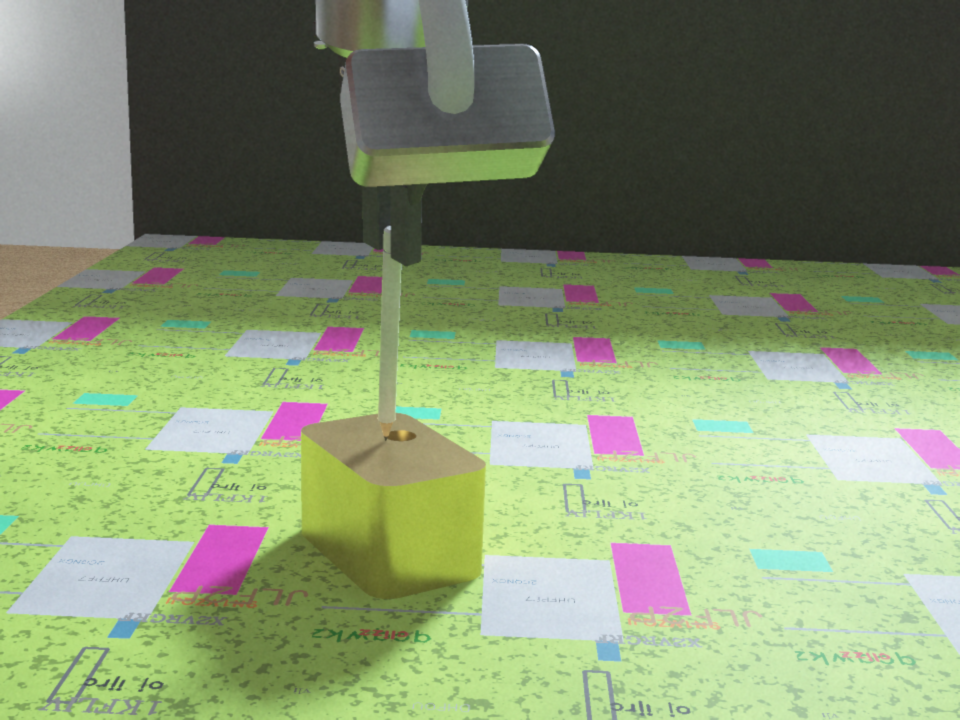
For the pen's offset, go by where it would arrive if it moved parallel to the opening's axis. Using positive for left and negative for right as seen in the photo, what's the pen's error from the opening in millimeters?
+6.4 mm

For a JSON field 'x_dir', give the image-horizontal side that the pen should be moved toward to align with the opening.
right

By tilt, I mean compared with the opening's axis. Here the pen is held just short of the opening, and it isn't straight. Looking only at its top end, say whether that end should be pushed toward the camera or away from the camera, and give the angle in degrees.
Away from the camera, 9.1°

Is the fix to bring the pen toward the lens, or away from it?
Away from the lens, 6.8 mm.

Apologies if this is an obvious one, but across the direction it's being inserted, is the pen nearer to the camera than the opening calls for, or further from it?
nearer
